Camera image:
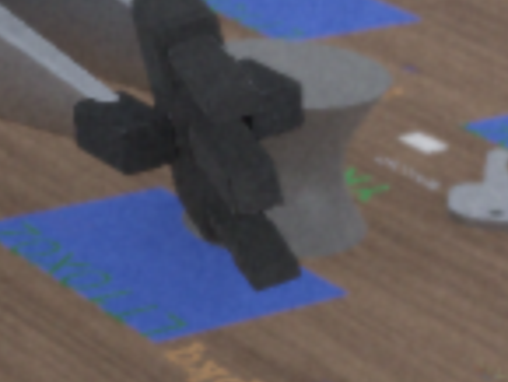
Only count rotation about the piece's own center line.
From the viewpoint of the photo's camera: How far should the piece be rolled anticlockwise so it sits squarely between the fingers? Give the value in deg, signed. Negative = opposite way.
-9

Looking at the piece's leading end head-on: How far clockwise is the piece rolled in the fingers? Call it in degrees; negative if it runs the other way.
-9
